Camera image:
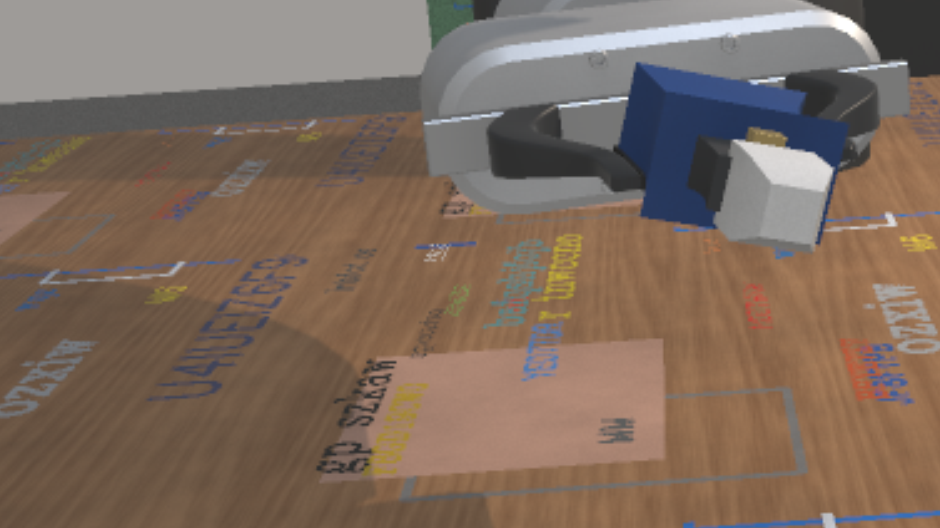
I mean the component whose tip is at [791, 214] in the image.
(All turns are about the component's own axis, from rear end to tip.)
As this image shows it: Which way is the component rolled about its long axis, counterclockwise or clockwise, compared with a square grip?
Clockwise
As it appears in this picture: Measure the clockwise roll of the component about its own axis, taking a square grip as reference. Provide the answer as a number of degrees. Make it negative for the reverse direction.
17
